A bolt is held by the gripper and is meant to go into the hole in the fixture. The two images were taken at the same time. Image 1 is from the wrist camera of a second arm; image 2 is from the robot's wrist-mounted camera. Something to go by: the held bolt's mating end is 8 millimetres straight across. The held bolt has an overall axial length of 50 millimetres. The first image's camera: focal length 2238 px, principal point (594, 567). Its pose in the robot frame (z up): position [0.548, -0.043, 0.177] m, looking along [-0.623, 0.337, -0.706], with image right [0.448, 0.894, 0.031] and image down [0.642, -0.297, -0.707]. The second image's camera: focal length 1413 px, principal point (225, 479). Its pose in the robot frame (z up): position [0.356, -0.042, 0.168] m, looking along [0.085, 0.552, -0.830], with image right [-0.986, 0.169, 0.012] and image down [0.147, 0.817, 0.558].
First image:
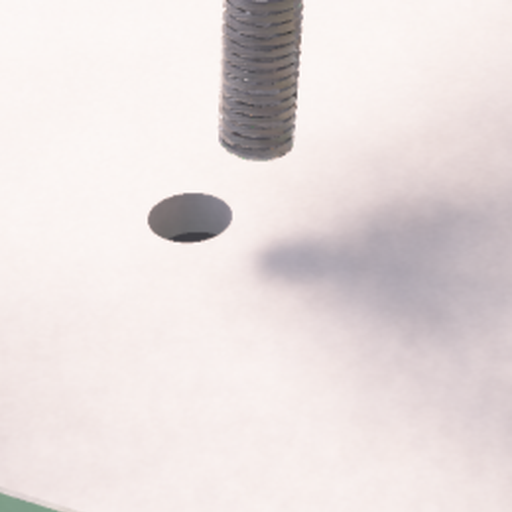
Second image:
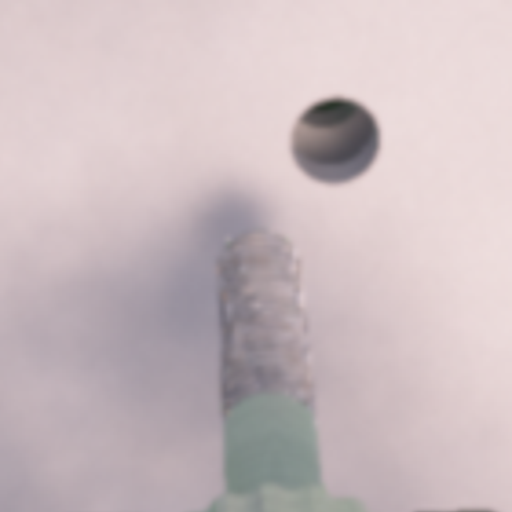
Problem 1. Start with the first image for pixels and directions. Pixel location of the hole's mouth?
(190, 217)

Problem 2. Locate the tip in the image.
(255, 141)

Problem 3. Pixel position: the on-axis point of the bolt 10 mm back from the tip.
(260, 56)

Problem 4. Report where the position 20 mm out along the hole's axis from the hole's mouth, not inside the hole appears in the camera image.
(171, 58)

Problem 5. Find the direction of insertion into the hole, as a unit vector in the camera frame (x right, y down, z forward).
[-0.03, 0.71, 0.71]

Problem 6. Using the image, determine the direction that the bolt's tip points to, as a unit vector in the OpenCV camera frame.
[-0.15, 0.73, 0.67]

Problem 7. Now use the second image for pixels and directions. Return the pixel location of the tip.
(258, 262)

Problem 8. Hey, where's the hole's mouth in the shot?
(335, 141)

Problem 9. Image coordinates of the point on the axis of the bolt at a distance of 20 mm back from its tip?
(266, 389)

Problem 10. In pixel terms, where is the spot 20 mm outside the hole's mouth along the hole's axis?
(352, 221)

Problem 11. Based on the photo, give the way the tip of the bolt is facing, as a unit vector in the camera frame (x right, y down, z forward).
[-0.02, -0.66, 0.75]

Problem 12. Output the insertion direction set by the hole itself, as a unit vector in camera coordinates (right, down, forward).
[-0.01, -0.56, 0.83]

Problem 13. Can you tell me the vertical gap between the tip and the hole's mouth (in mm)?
14 mm

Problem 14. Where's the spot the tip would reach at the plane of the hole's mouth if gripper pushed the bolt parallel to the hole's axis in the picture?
(254, 204)

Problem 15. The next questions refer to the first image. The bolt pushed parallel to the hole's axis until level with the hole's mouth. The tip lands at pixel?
(265, 252)

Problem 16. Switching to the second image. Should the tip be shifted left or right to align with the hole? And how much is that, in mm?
Right, 9 mm

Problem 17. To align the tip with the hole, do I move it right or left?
Right

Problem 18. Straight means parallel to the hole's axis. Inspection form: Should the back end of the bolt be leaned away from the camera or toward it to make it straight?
The back end should be leaned 7° toward the camera.

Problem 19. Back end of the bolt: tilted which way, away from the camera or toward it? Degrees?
Away from the camera, 7°

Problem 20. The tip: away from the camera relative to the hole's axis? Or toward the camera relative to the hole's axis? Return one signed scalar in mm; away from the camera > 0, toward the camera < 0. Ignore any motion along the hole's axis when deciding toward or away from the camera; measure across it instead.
5

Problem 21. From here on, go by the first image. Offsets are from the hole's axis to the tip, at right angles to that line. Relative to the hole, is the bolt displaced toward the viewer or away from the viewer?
Toward the viewer

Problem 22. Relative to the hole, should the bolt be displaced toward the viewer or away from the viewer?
Away from the viewer
